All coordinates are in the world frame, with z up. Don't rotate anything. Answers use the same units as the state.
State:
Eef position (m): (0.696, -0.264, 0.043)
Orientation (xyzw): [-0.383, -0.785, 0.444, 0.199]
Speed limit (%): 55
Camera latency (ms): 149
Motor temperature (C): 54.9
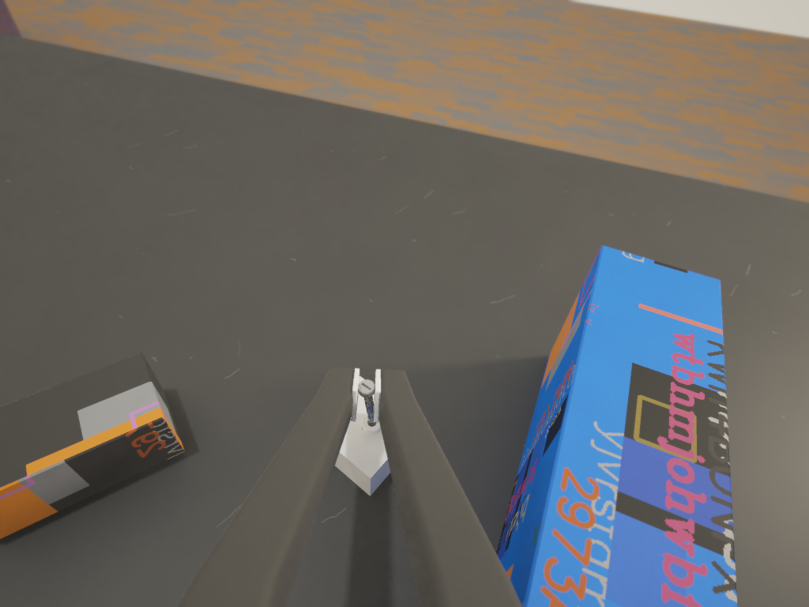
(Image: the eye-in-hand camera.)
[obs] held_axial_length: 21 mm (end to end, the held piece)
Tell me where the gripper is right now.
(0.696, -0.264, 0.043)
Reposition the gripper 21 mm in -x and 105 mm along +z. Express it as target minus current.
(-0.021, 0.000, 0.105)
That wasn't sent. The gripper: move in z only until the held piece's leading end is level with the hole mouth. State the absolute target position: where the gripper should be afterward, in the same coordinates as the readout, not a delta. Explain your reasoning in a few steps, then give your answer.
Now at (0.696, -0.264, 0.043)
Move by (0.000, 0.000, -0.008)
x: 0.696 + 0.000 = 0.696
y: -0.264 + 0.000 = -0.264
z: 0.043 - 0.008 = 0.035
Answer: (0.696, -0.264, 0.035)
